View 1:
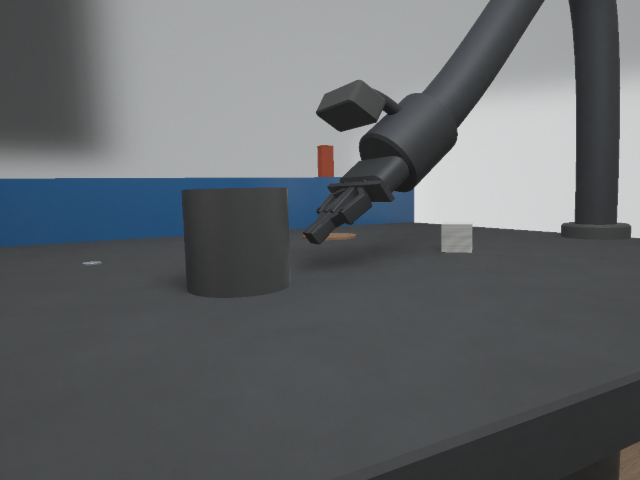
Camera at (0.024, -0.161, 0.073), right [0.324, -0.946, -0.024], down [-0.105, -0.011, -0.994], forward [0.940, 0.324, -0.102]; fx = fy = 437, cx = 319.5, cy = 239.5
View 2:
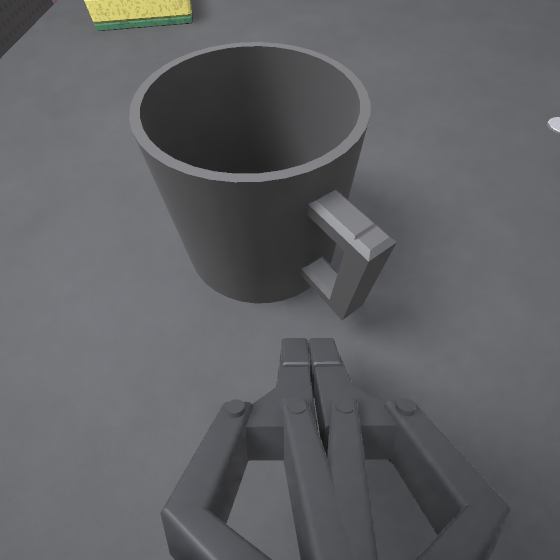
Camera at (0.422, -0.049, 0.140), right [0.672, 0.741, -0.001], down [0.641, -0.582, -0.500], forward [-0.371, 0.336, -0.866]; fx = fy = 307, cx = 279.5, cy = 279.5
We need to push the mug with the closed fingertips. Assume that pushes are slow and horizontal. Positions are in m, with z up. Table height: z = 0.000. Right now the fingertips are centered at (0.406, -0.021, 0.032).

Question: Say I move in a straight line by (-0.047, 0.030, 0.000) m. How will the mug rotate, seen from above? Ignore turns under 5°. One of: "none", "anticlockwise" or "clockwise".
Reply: none

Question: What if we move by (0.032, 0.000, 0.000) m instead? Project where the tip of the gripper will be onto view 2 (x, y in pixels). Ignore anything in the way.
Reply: (379, 429)
